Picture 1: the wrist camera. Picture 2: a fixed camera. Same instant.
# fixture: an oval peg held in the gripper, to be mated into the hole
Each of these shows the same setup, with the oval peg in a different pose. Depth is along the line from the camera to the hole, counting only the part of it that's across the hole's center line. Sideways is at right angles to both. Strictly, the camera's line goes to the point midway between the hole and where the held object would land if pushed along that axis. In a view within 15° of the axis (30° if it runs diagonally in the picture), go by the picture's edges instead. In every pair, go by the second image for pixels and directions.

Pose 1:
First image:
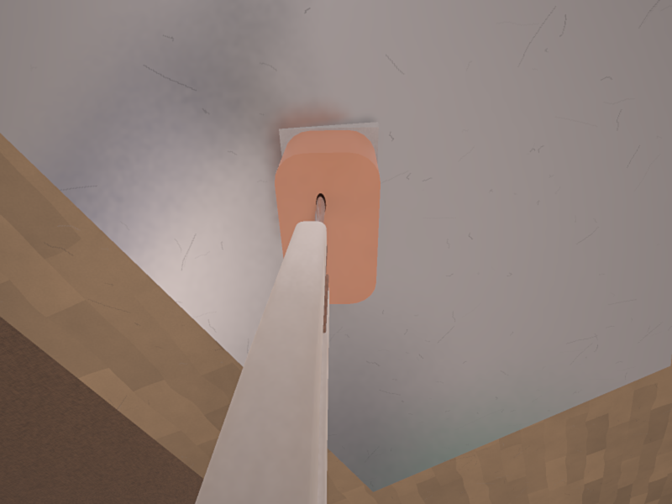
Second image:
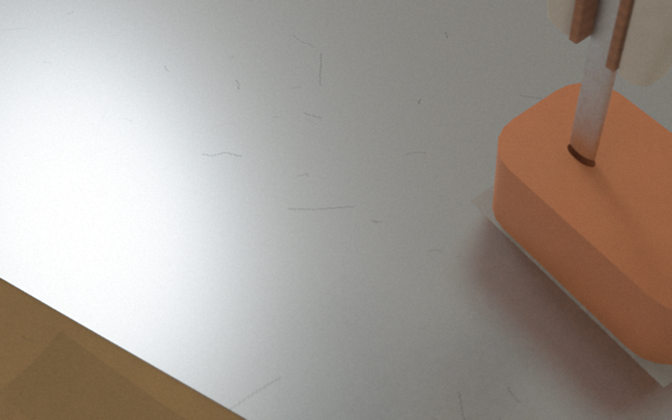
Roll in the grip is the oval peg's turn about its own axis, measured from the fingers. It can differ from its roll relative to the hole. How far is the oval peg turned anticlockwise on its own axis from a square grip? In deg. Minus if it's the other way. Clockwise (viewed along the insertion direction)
0.0
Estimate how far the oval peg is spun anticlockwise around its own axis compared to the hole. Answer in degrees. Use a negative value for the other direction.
0.0
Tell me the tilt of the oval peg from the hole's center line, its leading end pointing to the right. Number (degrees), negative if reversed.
0.0
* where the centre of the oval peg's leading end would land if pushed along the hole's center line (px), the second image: x=581, y=155

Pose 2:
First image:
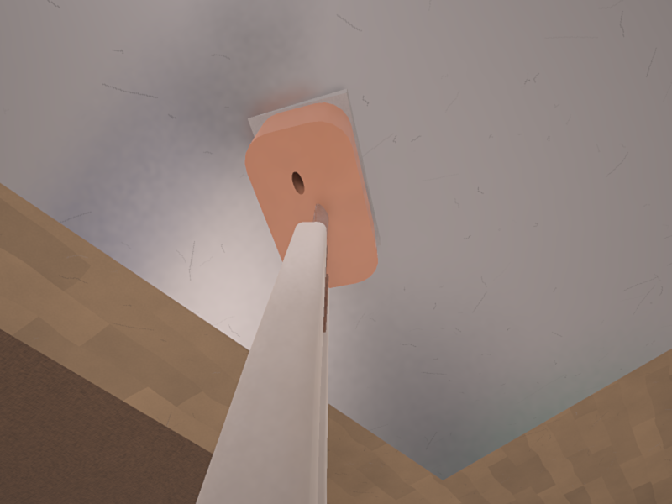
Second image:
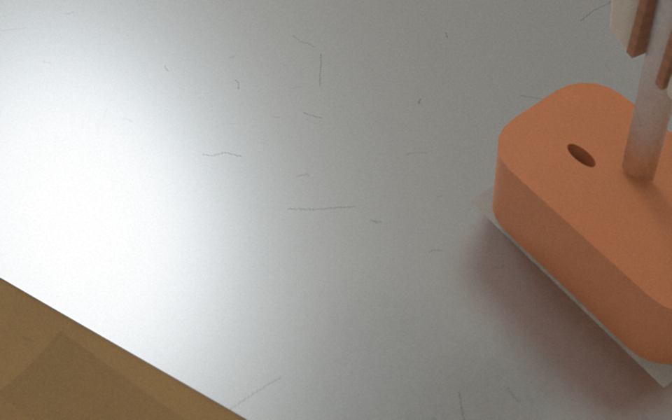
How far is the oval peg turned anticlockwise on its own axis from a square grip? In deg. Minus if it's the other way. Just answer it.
28.1
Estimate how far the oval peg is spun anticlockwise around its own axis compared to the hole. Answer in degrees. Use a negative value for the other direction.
15.3
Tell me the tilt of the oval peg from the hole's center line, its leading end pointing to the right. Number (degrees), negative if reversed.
2.5
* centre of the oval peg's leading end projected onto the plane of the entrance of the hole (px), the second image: x=636, y=175

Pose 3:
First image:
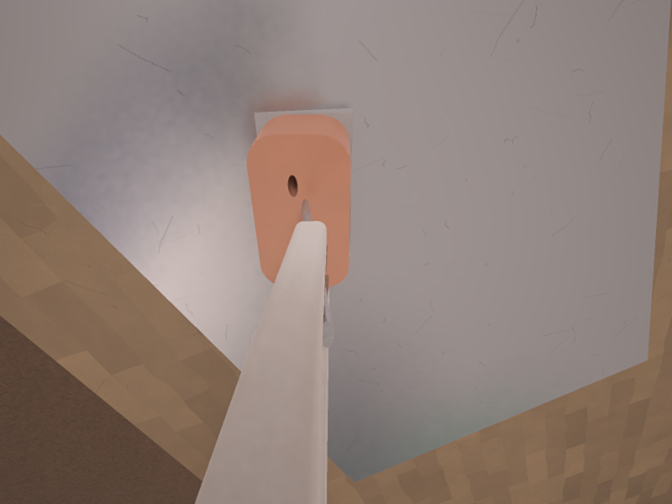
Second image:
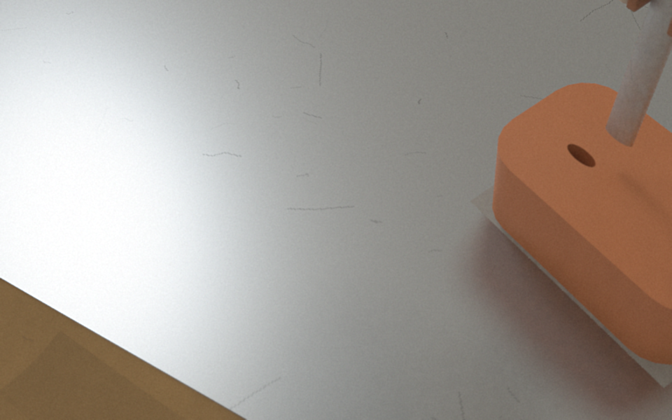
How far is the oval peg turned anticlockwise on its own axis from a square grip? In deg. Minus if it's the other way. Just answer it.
-1.8
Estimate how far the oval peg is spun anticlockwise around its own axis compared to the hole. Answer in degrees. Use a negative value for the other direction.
-0.6
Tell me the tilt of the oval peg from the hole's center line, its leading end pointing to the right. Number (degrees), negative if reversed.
-4.3
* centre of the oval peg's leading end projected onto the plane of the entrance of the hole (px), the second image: x=613, y=158
